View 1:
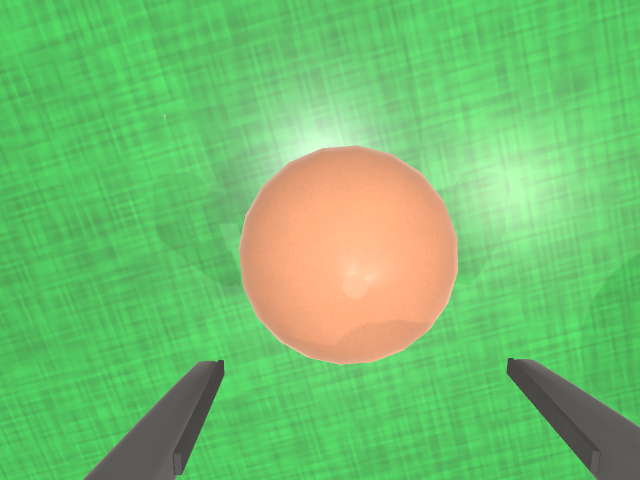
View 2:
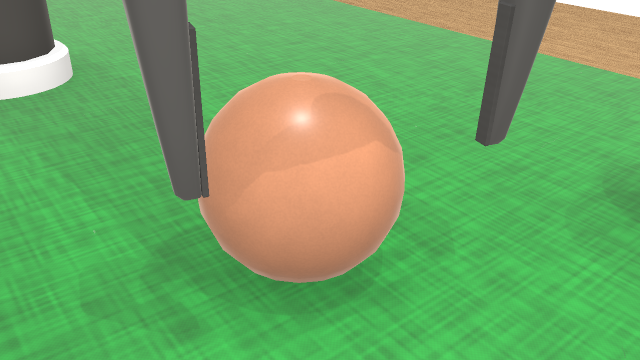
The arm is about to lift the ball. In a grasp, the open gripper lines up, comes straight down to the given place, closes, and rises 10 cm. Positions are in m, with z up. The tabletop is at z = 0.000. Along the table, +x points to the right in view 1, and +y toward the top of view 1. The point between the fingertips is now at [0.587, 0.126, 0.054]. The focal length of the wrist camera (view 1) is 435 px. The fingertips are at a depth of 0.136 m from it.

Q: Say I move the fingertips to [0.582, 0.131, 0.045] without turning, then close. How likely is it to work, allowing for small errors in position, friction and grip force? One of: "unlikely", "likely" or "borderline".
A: unlikely

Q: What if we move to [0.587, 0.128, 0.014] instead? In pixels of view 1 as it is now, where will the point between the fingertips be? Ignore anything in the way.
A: [355, 314]

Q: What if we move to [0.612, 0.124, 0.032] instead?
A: [429, 341]
